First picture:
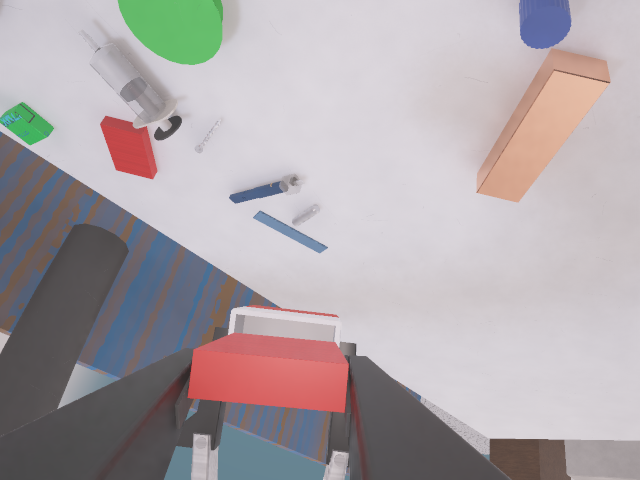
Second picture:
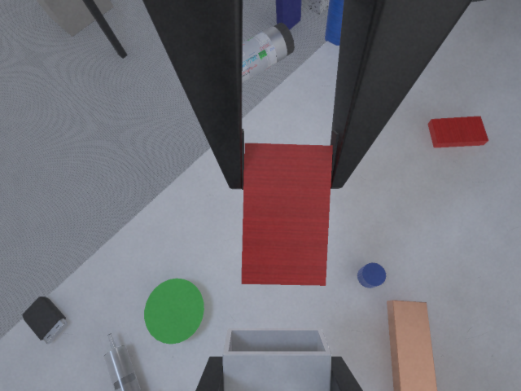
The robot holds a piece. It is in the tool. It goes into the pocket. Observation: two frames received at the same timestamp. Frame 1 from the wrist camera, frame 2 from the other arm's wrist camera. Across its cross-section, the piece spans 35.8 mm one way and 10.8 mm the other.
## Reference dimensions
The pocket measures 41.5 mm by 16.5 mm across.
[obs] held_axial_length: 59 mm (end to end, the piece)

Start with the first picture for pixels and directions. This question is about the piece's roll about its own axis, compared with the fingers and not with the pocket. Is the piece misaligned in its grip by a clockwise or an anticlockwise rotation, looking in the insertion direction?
Clockwise

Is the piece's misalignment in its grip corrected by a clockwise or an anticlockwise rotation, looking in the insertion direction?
Anticlockwise

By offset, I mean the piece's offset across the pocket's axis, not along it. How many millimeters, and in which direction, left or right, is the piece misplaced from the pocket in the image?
2.4 mm, right

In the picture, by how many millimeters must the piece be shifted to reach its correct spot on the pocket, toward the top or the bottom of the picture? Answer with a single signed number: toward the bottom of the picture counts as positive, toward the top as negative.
-1.6 mm

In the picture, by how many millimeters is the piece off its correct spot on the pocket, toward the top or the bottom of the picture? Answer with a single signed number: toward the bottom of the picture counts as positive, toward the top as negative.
+1.6 mm

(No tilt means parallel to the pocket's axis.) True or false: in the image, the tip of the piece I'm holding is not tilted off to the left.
False

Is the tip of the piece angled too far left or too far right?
Too far left
